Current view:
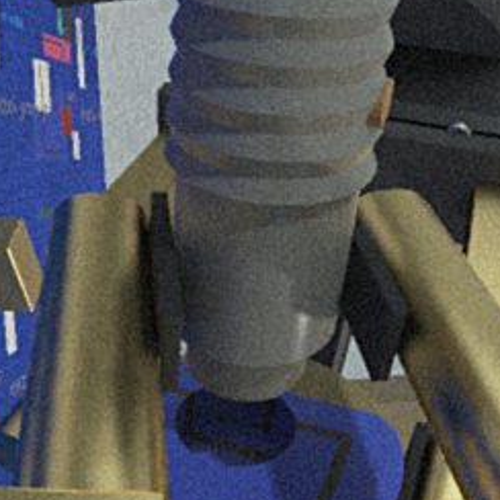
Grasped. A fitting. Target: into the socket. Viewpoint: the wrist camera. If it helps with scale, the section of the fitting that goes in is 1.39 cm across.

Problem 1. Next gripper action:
It's lined up and straight, so guide it straight in.
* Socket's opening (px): (235, 422)
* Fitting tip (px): (244, 363)
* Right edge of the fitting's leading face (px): (300, 368)
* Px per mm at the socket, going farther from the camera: 5.5
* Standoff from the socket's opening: 10.1 mm
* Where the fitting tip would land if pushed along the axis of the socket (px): (235, 422)
